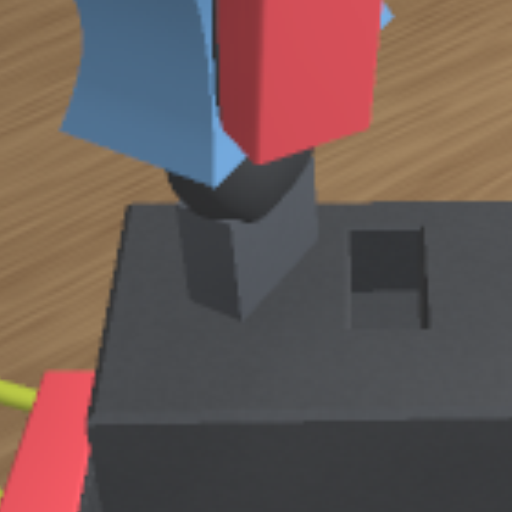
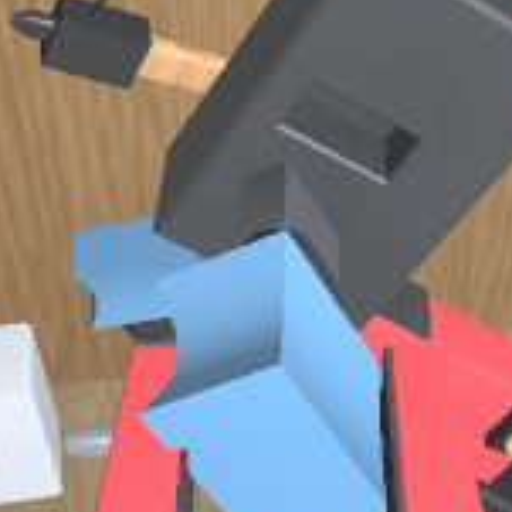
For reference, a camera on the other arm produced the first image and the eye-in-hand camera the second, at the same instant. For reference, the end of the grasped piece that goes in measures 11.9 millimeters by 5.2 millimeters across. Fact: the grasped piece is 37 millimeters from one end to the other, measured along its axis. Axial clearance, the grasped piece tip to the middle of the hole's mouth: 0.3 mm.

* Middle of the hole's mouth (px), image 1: (386, 274)
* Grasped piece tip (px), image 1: (255, 271)
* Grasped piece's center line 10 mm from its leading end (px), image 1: (246, 179)
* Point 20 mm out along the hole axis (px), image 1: (386, 76)
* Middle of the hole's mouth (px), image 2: (350, 133)
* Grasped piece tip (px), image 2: (292, 205)
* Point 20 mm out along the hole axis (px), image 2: (349, 261)
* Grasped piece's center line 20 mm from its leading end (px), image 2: (285, 340)
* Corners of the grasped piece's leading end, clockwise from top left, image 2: (245, 176), (287, 159), (336, 234), (296, 249)
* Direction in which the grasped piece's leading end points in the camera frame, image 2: [-0.01, -0.67, 0.74]
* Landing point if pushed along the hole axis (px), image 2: (292, 204)
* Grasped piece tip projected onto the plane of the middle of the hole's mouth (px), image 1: (255, 274)

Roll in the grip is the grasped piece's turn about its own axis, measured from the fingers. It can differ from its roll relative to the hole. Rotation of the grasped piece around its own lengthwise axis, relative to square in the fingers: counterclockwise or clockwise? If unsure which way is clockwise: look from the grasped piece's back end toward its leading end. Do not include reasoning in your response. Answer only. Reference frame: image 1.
Counterclockwise

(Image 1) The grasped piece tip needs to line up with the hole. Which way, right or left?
Right

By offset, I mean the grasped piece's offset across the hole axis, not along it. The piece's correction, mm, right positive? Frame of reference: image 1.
11 mm

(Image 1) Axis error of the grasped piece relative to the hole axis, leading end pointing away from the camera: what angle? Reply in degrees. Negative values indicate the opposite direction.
1

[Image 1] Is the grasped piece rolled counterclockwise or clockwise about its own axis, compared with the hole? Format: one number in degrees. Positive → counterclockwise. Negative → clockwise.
-31
